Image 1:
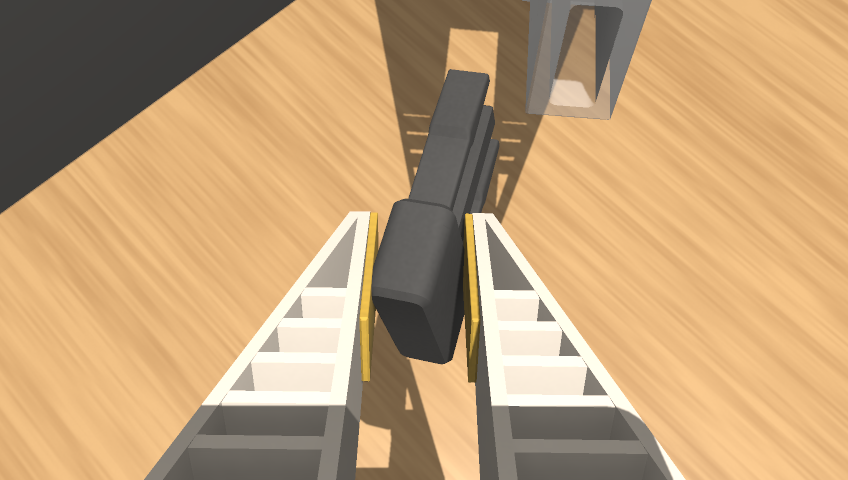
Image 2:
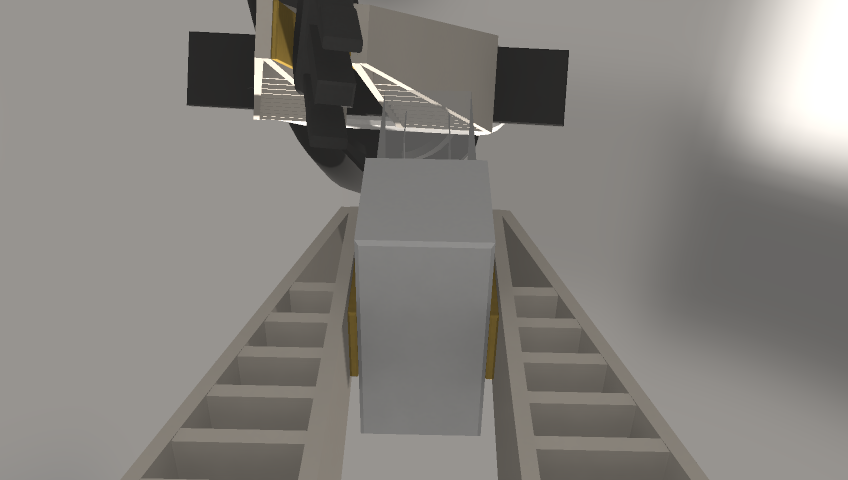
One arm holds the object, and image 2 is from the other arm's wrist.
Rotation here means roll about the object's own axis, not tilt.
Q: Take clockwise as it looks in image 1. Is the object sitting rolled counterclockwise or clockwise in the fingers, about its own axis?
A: Counterclockwise
